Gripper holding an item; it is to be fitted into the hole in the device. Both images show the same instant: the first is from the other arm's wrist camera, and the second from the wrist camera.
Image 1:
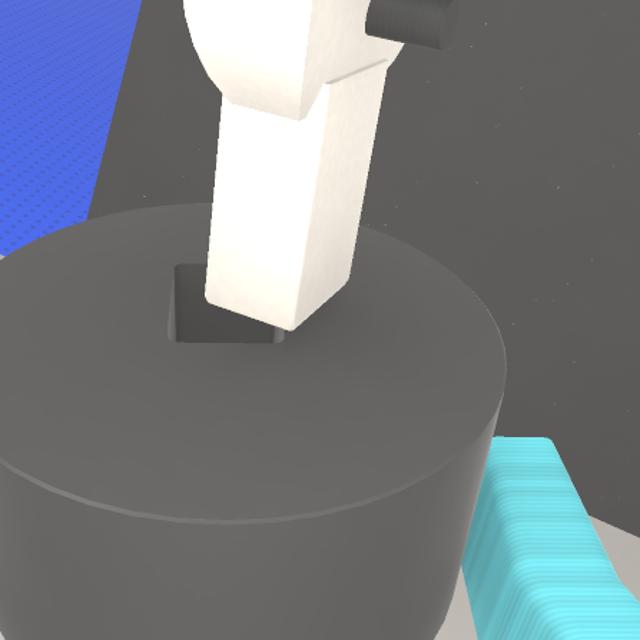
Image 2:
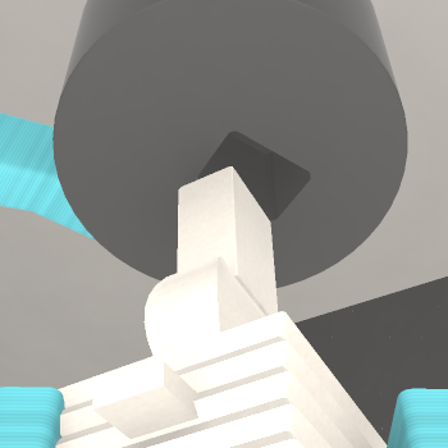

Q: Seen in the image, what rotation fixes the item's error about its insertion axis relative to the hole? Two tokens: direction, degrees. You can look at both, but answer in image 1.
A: anticlockwise 30

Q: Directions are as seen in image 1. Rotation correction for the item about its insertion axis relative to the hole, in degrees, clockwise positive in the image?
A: -30

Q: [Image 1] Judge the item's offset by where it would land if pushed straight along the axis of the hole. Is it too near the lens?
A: Yes

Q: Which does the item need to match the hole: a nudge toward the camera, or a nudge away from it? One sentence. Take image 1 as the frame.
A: It needs a nudge away from the camera.

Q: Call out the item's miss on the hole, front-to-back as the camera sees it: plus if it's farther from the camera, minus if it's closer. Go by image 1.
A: -1.8 mm

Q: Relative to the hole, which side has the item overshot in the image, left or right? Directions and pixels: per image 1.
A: Right

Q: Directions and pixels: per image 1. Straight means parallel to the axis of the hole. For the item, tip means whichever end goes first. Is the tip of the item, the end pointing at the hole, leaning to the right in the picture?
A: No

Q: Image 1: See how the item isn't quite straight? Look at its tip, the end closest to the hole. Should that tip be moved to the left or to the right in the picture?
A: Right

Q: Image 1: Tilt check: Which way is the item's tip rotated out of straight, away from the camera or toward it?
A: The tip is rotated 5° toward the camera.

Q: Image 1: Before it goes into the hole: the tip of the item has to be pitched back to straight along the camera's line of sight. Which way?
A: Away from the lens

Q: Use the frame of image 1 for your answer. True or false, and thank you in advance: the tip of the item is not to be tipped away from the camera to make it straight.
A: False
